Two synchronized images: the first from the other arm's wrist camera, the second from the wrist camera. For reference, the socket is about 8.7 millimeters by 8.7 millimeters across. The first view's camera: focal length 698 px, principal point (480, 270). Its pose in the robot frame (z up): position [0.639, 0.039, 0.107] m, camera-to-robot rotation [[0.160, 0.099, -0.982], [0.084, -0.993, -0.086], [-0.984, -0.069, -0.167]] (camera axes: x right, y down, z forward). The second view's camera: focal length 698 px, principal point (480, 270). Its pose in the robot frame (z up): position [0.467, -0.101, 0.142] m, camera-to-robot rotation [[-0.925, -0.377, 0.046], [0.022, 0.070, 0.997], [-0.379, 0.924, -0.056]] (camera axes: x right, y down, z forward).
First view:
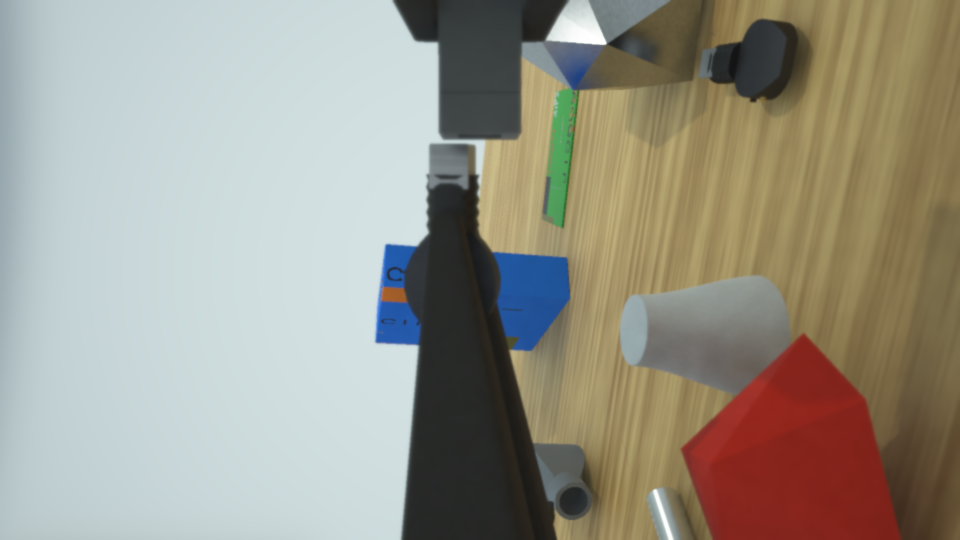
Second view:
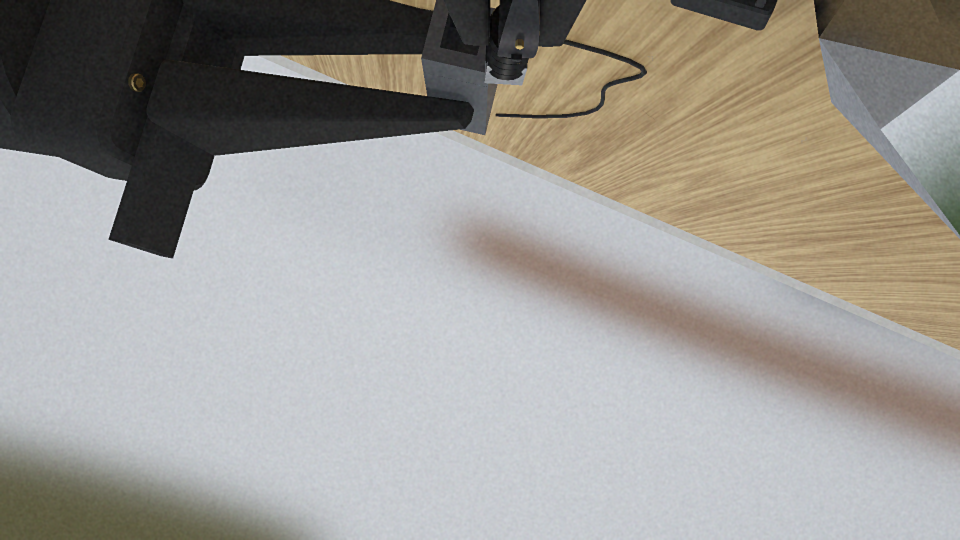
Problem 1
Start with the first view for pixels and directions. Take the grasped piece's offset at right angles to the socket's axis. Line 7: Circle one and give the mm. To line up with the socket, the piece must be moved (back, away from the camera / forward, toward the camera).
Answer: Forward, toward the camera, 11.0 mm
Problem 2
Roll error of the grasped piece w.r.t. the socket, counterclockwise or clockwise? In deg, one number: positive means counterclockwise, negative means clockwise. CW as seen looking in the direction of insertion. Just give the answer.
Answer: +10.9
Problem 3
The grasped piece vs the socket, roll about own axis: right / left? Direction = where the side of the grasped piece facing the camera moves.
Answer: Left
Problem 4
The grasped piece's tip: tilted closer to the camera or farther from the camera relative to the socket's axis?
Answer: Closer
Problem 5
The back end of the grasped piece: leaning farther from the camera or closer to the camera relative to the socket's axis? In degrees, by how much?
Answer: Farther, 3.0°
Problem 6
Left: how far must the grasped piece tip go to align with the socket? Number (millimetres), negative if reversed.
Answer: -5.7
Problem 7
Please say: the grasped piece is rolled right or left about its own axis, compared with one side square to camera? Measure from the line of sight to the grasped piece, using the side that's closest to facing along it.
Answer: Left
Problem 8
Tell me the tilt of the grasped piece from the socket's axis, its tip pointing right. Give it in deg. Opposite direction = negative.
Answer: +0.3
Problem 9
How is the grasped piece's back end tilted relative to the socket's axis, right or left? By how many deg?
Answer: Left, 0.3°
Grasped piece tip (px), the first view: (452, 144)
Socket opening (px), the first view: (479, 136)
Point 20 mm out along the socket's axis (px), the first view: (479, 235)
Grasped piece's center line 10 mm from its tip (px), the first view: (452, 190)
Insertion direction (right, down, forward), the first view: [0.00, -0.99, -0.10]
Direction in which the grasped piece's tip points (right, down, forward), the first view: [0.01, -0.99, -0.15]
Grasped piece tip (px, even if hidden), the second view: (503, 67)
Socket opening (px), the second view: (462, 34)
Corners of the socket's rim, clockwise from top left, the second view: (448, 12), (485, 20), (477, 55), (439, 47)
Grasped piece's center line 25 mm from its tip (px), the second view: (516, 12)
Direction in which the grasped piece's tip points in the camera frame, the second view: [-0.06, 0.13, 0.99]
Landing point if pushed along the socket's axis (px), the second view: (503, 68)
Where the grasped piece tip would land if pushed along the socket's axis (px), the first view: (452, 141)
